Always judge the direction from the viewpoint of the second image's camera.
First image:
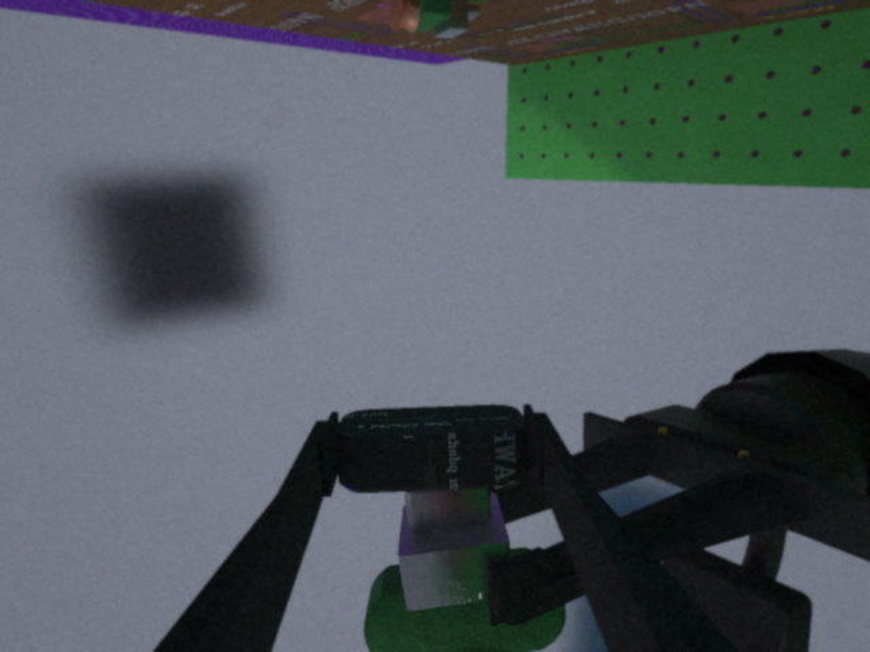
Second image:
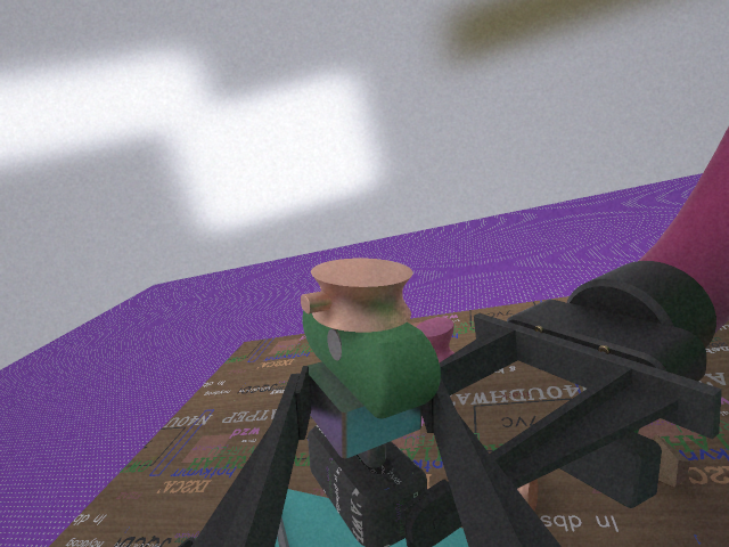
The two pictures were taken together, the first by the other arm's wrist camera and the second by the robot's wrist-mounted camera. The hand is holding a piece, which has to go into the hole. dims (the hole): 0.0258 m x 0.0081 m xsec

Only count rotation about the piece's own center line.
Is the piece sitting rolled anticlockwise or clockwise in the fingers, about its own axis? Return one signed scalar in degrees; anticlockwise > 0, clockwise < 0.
28

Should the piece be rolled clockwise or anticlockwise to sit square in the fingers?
Clockwise
